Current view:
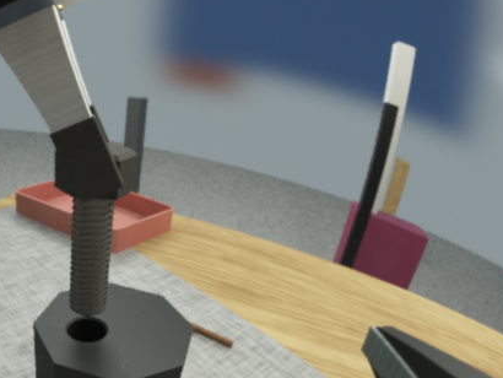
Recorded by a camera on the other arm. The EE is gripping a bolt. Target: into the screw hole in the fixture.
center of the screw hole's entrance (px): (86, 328)
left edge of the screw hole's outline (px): (67, 327)
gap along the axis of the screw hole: 12.5 mm
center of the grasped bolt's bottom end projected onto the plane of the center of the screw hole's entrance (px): (86, 329)
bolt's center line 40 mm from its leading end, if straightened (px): (92, 217)

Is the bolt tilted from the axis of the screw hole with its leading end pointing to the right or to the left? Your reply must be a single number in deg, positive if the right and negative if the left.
0
